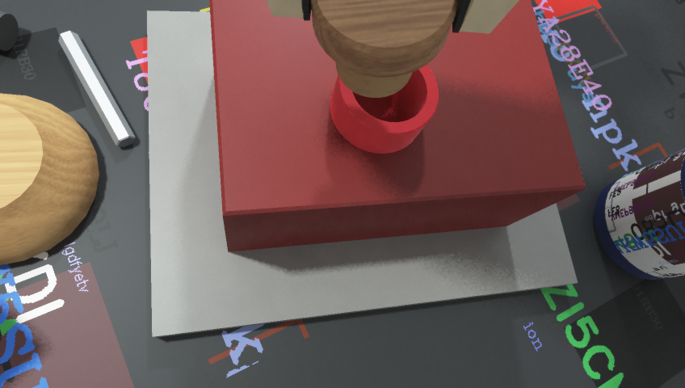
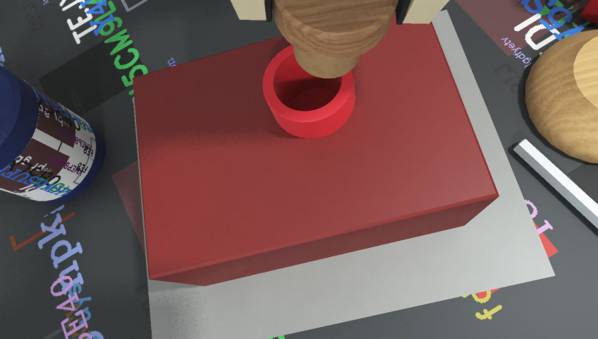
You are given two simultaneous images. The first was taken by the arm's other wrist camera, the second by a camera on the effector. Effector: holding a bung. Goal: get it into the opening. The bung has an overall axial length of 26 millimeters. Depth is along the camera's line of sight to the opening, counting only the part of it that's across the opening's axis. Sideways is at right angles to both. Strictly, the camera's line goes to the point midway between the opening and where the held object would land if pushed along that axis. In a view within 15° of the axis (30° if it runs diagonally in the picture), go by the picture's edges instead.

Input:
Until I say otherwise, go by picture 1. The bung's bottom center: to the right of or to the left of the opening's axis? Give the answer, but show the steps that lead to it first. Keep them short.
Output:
Bottom at (374, 63), opening at (389, 86)
Gap along the axis ≈ 12.0 mm
Pushed straight in, it lands at (362, 88)
Its miss has a component of 22.7 px to the left
Scale that way ≈ 3.65 px/mm
Offset = 22.7 / 3.65 = 6.2 mm
Answer: left

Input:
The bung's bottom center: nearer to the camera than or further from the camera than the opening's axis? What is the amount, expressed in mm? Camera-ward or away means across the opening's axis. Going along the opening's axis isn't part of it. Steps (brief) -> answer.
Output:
Picture 1: bottom at (374, 63), opening at (389, 86)
Picture 2: bottom at (327, 49), opening at (307, 79)
Let g be the gap along the axis, d the offset away from picture 1's camera, and s the offset to the right in picture 1
s ≈ -6.2 mm
In picture 1 it looks 2.9 mm out along the axis: 0.58 g + 0.82 d + 0.03 s = 2.9
In picture 2 it looks 6.6 mm out along the axis: 0.52 g - 0.71 d + 0.47 s = 6.6
Solving: g = 11.9 mm, d = -4.7 mm
Answer: 4.7 mm nearer
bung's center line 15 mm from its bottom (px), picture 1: (380, 24)
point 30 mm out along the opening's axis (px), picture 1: (429, 14)
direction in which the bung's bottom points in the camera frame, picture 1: [-0.02, 0.32, 0.95]
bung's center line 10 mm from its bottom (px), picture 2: (330, 26)
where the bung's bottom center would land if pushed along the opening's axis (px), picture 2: (330, 71)

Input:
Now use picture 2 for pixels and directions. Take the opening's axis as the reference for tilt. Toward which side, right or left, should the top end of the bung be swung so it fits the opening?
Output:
left

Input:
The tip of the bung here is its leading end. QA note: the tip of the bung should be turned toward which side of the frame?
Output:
Right
